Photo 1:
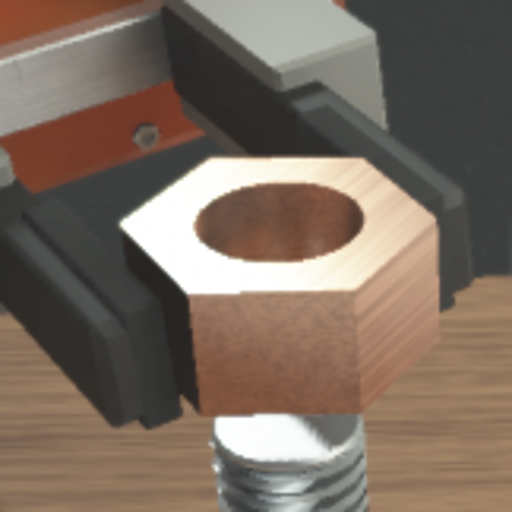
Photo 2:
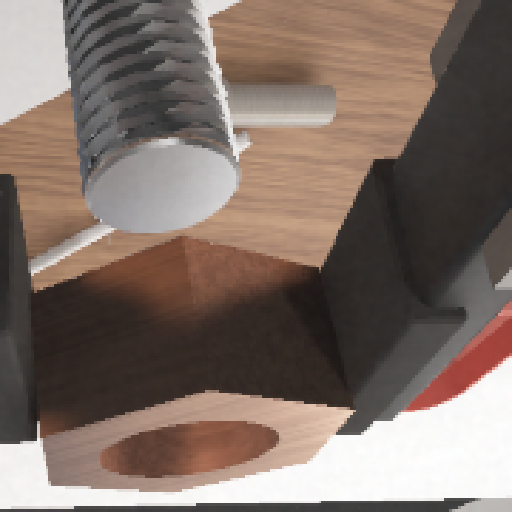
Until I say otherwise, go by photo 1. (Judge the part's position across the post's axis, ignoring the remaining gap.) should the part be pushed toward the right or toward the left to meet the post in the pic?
toward the left
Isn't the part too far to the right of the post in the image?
Yes
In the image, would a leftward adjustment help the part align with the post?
Yes
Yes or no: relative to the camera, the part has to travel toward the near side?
No
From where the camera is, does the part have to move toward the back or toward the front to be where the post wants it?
back
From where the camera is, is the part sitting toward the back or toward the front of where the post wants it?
front
